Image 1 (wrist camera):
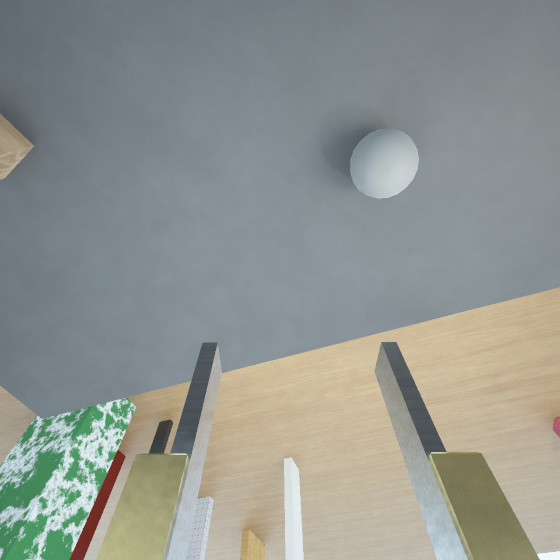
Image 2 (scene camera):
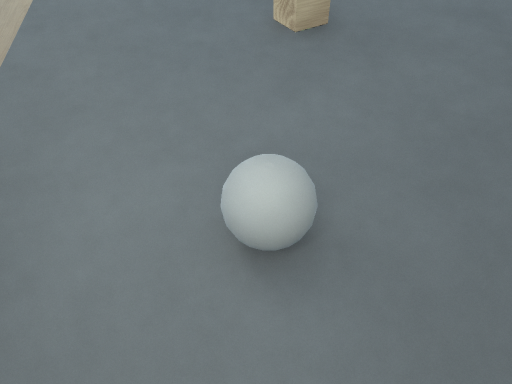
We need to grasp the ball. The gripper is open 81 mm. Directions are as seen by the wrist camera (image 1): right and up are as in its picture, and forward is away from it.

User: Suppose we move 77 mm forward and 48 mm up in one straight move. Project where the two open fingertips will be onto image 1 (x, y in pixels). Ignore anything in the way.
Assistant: (238, 268) and (345, 268)

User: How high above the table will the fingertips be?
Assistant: 44 mm

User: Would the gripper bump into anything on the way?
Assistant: No

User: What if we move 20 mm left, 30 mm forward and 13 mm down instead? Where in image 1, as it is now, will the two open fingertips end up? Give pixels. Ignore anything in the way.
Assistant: (196, 366) and (328, 365)

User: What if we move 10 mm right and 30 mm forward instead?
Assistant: (245, 345) and (377, 344)
